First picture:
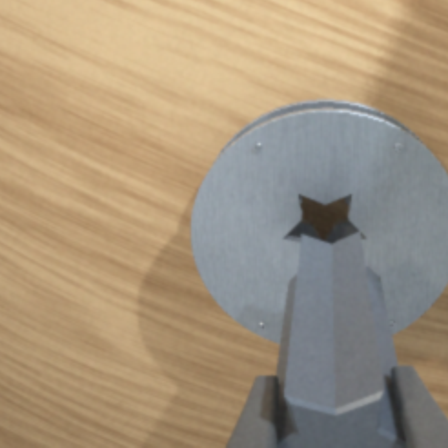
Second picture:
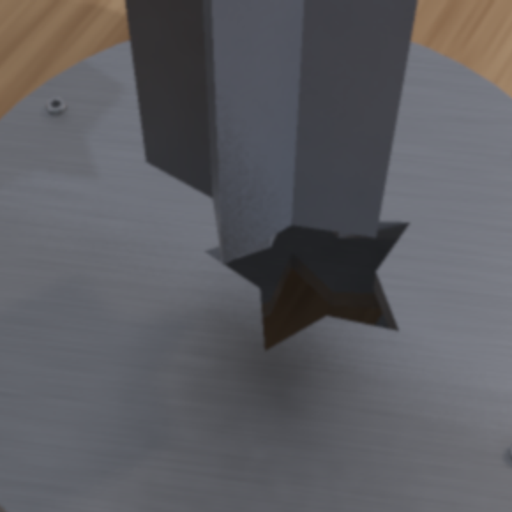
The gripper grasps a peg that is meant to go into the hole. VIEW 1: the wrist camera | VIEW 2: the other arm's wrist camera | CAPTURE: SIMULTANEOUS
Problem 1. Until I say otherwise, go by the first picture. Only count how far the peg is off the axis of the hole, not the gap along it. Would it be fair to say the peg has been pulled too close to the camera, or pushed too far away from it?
pushed
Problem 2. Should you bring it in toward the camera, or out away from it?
In toward the camera
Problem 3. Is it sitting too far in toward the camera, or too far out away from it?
Too far out away from it
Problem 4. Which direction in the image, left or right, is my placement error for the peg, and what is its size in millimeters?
Right, 2.0 mm
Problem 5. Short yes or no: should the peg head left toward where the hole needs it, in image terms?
Yes
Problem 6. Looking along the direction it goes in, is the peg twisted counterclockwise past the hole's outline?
Yes.
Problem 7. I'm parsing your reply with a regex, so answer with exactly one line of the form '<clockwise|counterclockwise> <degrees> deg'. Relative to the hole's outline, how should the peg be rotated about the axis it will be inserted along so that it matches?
clockwise 4 deg
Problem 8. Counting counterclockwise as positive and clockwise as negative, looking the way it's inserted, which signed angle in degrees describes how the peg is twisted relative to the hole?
4°
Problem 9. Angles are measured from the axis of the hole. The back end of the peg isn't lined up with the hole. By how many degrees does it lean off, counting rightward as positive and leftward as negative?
-2°
